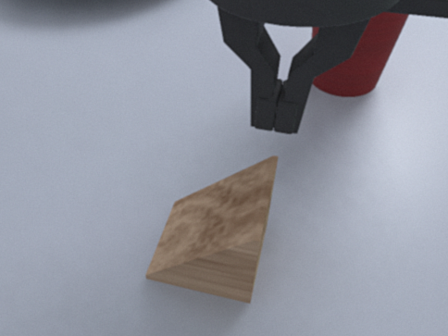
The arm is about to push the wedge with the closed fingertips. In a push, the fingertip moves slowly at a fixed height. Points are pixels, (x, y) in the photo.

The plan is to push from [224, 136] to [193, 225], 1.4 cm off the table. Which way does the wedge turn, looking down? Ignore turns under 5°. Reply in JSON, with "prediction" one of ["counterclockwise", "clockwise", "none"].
{"prediction": "counterclockwise"}
